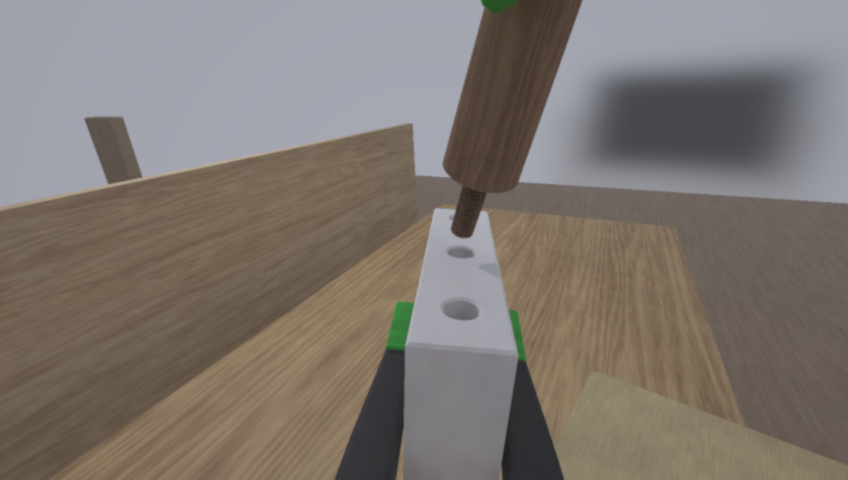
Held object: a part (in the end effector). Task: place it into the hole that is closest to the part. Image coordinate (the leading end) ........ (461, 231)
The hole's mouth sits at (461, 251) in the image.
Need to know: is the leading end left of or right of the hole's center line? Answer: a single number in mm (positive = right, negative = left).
-0.4
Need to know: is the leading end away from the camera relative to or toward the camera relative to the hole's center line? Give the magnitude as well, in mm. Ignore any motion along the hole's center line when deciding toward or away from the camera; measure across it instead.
0.1 mm toward
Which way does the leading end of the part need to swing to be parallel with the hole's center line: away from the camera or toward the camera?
toward
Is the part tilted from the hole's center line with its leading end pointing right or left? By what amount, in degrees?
10.1 deg left
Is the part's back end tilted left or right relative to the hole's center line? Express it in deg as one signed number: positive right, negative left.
10.1
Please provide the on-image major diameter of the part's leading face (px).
23
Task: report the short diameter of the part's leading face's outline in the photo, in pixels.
14
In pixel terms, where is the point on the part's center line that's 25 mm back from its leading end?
(481, 167)
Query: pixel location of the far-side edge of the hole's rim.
(461, 246)
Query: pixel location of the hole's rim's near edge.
(460, 257)
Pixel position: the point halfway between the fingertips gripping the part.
(541, 3)
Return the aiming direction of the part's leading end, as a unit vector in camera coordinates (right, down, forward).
[-0.17, 0.73, 0.66]
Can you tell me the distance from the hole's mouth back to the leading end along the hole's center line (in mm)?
7.5
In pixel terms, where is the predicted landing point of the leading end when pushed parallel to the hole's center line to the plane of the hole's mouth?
(460, 251)
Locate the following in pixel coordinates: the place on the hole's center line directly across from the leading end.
(462, 231)
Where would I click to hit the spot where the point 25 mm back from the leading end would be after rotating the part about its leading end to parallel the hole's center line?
(467, 156)
